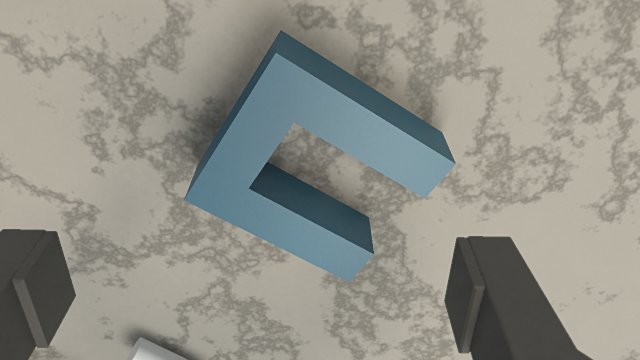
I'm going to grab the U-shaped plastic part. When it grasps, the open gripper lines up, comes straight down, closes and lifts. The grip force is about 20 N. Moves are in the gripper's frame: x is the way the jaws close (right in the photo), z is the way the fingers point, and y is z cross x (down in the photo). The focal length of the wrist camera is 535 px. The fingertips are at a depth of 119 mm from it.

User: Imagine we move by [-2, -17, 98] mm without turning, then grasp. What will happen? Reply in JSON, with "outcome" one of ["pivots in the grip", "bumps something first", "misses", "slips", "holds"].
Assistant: {"outcome": "slips"}
